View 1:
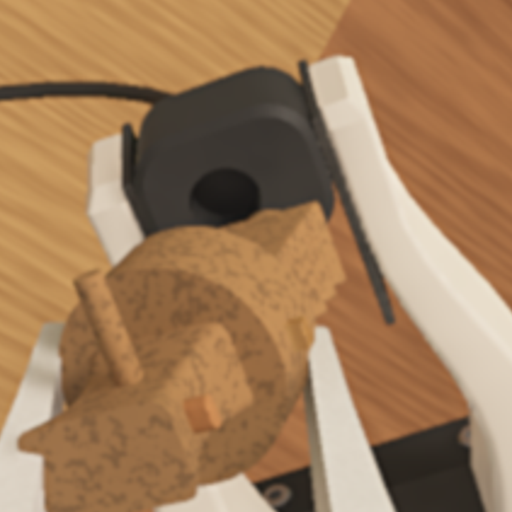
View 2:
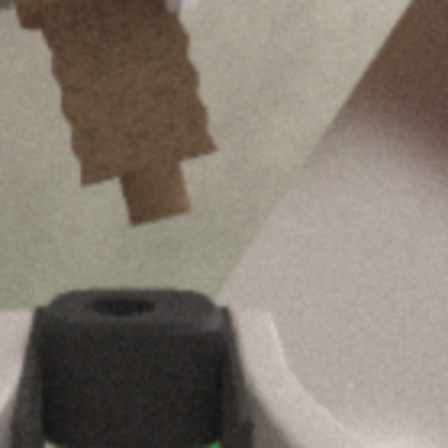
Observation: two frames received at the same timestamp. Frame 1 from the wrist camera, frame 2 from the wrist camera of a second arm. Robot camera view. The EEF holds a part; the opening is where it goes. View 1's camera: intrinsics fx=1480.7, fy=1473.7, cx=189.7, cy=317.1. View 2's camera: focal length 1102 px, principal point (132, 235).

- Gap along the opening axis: 11.6 mm
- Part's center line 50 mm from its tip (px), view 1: (127, 437)
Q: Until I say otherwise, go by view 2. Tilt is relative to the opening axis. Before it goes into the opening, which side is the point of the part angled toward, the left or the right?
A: It's angled toward the right.
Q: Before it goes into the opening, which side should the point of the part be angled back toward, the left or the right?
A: It should be angled back toward the left.
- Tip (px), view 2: (162, 219)
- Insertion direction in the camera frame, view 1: [0.00, -0.46, 0.89]
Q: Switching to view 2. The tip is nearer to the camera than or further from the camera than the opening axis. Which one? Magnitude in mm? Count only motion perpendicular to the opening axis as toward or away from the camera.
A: Nearer, 1.9 mm
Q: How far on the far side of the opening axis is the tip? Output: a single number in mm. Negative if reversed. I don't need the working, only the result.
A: -1.9
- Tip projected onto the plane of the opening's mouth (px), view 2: (161, 310)
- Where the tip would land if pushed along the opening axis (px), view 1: (270, 202)
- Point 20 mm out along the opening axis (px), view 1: (228, 273)
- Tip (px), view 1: (275, 241)
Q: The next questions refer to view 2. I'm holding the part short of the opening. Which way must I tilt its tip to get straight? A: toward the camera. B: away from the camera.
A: B
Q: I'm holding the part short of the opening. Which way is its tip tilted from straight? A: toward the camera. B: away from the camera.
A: A
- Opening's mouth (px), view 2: (121, 306)
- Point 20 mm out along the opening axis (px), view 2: (121, 149)
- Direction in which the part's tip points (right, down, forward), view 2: [0.25, 0.97, 0.03]
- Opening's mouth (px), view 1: (225, 202)
